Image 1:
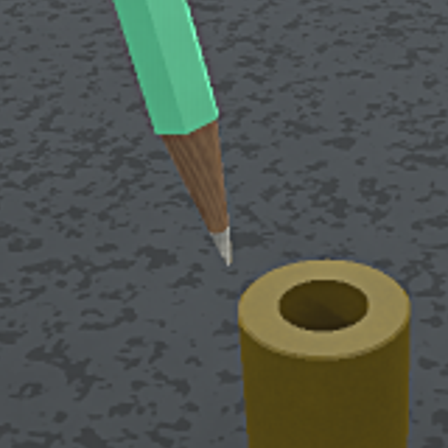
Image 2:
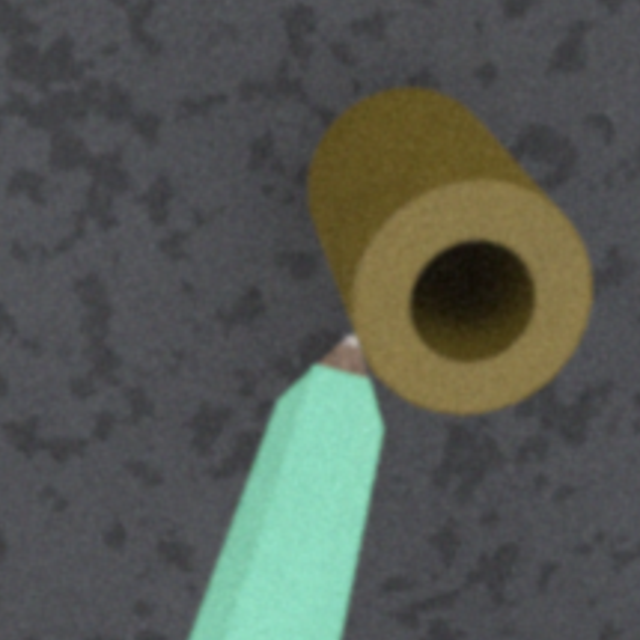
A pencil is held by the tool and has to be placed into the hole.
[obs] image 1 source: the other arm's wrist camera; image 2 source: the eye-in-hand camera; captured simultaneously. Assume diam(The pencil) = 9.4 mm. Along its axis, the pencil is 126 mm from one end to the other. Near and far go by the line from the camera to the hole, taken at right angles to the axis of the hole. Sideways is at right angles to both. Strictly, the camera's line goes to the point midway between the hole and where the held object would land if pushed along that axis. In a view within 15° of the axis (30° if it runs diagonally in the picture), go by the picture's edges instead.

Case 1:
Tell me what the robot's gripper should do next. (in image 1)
Swing the pencil's tail end 10.7 degrees right and 2.7 degrees closer to the camera, pivoting on its leading end. Move the pencil 12.9 mm right and 1.5 mm closer to the camera. Then push it straight in.
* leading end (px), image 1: [228, 262]
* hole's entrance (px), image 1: [323, 304]
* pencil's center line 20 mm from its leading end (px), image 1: [190, 134]
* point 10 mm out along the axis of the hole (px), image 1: [321, 244]
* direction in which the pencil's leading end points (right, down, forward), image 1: [0.26, 0.84, 0.47]
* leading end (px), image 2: [351, 340]
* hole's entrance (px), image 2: [472, 302]
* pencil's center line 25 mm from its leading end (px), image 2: [327, 426]
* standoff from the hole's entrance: 7.0 mm
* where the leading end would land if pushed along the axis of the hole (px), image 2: [344, 319]
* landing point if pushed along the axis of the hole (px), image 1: [232, 303]
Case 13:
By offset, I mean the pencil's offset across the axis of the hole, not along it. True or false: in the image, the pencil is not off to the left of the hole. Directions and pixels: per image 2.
False
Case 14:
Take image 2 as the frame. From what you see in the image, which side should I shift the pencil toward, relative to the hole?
The right
